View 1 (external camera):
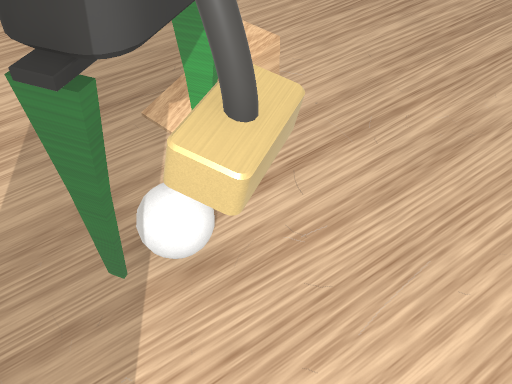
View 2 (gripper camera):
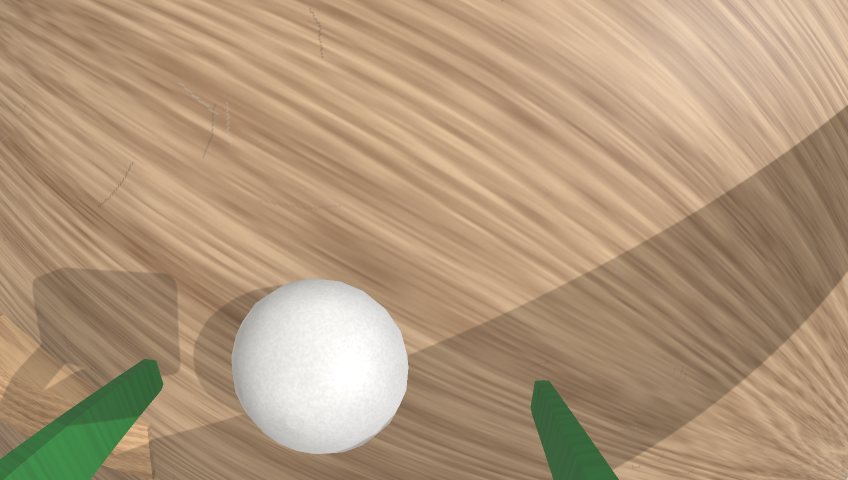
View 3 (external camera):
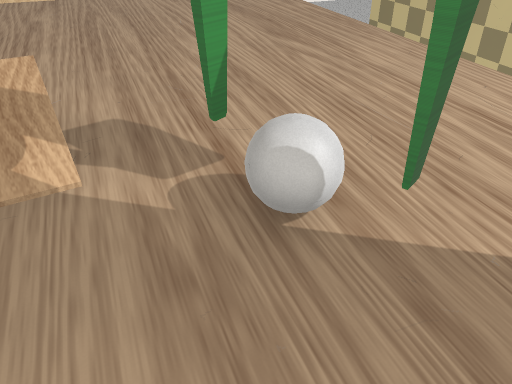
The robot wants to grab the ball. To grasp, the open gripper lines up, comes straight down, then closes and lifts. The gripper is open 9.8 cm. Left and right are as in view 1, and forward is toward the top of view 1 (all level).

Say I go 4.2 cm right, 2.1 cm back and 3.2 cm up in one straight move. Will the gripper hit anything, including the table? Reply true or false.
false
